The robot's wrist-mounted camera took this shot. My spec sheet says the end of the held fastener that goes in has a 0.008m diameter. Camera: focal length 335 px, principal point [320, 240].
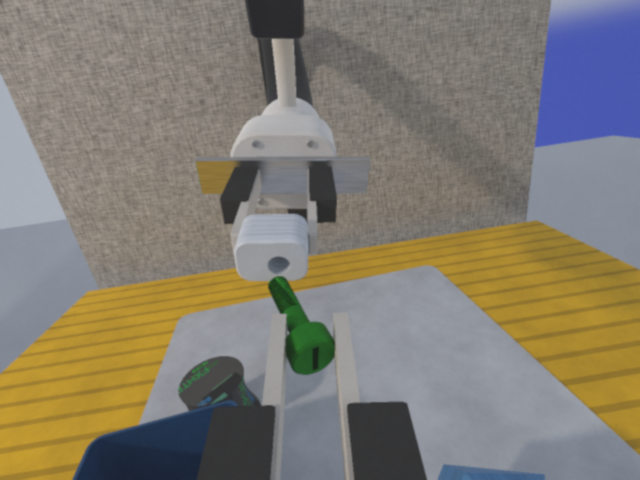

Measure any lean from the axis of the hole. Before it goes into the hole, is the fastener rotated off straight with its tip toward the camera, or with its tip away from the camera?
It's rotated with its tip away from the camera.
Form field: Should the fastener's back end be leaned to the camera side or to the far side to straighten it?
The back end should be leaned 4° to the far side.
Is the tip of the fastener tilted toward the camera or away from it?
away
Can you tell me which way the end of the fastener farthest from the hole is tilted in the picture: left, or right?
Right
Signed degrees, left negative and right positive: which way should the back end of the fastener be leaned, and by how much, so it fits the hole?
-22°
